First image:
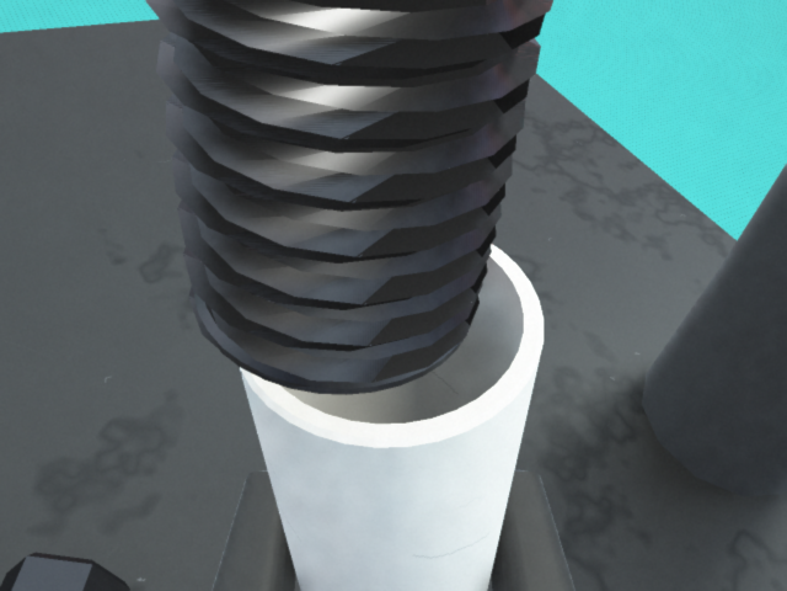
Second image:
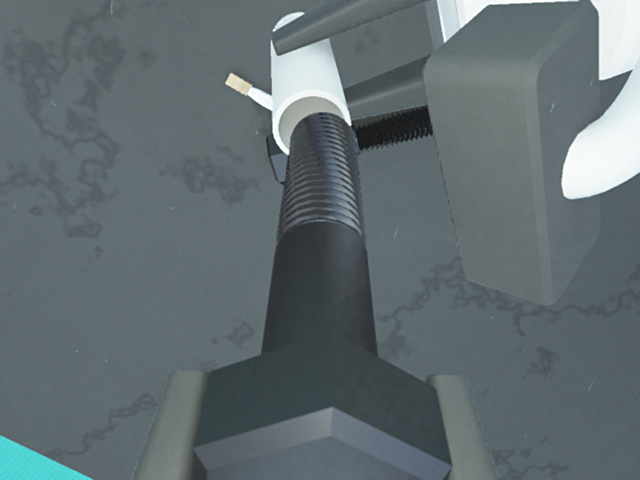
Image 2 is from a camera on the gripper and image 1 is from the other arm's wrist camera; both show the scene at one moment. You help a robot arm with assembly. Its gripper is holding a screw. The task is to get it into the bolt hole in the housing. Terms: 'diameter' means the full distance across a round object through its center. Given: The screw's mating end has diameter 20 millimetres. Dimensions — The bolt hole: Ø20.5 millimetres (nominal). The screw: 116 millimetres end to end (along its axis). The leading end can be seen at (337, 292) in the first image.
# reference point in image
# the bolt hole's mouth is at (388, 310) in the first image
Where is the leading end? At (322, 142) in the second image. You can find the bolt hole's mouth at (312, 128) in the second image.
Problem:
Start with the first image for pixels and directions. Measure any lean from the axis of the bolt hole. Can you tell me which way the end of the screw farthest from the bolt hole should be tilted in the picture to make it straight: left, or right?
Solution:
Left
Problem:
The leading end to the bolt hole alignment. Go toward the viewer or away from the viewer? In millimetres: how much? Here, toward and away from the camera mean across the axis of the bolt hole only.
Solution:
2 mm away
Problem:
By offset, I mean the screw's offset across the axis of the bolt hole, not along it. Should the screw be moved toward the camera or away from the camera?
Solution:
away from the camera
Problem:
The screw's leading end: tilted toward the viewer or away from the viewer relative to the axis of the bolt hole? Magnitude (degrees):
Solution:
3° toward
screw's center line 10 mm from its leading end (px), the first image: (344, 169)
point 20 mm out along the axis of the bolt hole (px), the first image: (382, 62)
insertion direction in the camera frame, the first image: [0.01, 0.70, 0.72]
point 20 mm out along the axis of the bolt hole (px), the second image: (316, 161)
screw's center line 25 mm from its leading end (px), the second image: (322, 180)
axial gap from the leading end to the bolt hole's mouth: 4 mm
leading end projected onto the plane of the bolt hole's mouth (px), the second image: (321, 135)
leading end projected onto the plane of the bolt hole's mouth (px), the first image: (341, 329)
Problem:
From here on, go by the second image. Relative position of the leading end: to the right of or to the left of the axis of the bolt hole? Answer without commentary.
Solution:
right
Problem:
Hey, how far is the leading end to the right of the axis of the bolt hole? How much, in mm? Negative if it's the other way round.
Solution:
3
